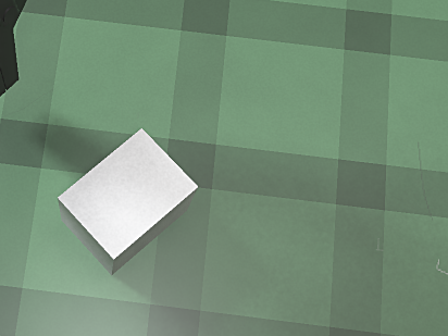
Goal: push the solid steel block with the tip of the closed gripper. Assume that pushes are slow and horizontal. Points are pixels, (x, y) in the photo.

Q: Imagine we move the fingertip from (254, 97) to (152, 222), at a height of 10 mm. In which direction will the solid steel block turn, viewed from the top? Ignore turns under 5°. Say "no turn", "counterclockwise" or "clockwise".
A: clockwise
